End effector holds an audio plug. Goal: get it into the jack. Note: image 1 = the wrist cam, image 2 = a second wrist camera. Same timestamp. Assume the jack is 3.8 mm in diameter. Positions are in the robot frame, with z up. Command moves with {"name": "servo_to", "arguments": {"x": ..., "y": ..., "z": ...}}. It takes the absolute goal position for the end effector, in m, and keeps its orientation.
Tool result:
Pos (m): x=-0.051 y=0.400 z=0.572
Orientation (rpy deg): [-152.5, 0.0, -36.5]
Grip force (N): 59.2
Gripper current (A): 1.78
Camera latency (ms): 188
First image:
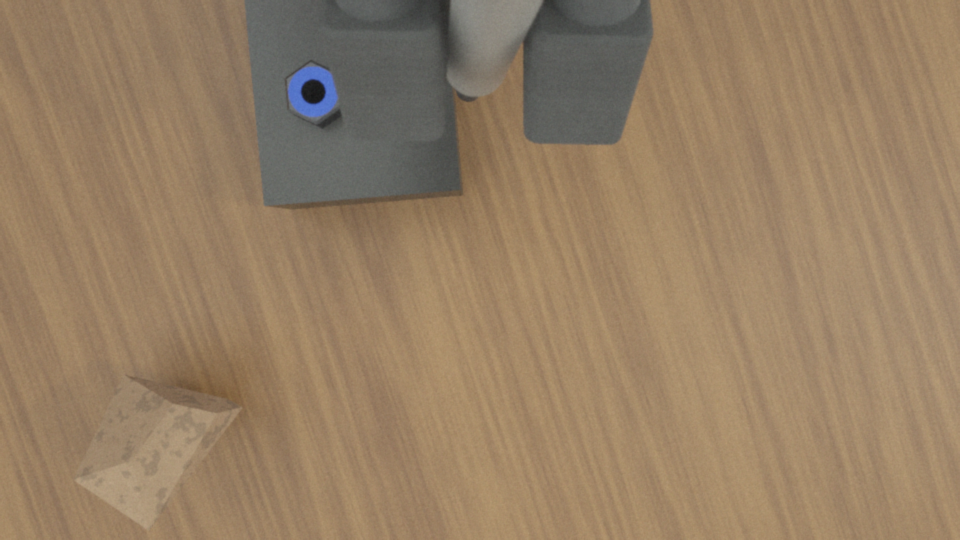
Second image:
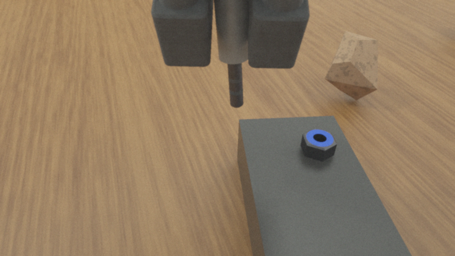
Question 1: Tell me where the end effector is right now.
x=-0.051 y=0.400 z=0.572
